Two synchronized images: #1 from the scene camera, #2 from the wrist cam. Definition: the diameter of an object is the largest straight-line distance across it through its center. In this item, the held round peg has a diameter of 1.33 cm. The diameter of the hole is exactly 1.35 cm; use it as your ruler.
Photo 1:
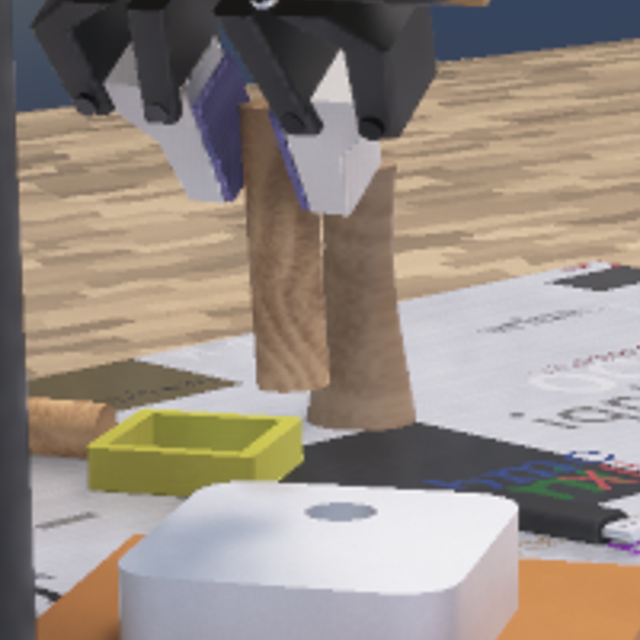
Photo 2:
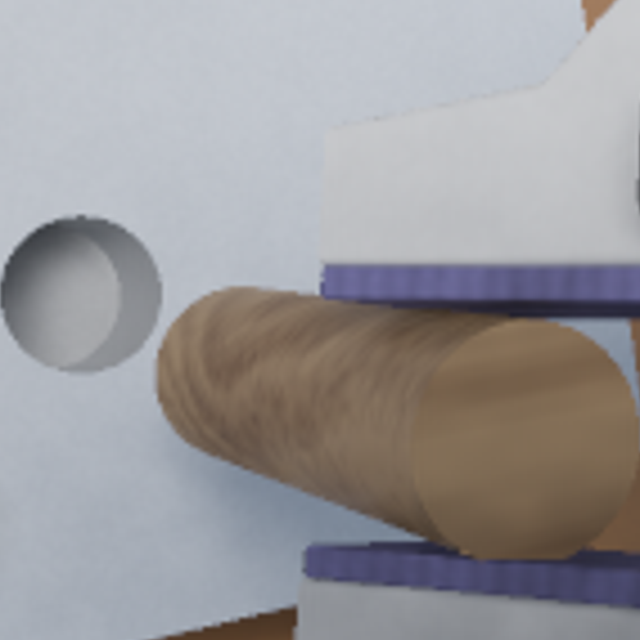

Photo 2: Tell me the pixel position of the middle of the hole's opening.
[82, 294]
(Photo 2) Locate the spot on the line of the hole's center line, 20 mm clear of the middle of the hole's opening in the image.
[139, 292]
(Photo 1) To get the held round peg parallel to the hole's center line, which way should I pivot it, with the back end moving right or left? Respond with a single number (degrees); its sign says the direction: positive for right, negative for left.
2
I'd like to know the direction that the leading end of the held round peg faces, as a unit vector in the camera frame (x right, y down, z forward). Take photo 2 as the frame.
[-0.48, -0.04, 0.88]
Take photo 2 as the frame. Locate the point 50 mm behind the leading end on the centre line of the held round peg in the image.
[507, 438]
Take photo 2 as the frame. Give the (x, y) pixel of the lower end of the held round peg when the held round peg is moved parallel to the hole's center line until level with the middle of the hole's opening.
[158, 366]
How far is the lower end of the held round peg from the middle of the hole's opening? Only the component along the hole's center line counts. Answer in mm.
25.3 mm
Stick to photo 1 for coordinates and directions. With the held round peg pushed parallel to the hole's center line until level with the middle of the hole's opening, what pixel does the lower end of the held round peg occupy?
[295, 516]
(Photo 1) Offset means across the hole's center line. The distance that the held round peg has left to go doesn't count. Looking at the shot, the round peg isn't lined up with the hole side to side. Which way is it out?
Left
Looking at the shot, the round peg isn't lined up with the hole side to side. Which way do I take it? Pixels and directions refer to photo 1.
Right
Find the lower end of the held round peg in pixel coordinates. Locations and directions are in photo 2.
[243, 373]
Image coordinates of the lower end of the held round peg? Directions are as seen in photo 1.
[293, 385]
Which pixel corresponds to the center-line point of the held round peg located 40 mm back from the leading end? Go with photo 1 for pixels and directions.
[279, 172]
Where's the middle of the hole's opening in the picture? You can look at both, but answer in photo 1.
[340, 511]
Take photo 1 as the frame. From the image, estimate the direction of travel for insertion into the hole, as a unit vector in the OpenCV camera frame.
[0.06, 0.98, 0.20]
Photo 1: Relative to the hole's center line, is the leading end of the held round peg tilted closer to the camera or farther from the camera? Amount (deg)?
Closer, 1°
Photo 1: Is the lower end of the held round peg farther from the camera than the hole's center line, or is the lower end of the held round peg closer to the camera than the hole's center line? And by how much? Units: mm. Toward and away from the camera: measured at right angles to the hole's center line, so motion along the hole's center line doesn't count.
Closer, 3.4 mm
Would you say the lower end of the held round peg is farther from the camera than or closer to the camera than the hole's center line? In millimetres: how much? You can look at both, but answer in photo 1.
Closer, 3.4 mm
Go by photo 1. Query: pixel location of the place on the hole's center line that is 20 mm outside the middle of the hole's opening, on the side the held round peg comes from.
[338, 407]
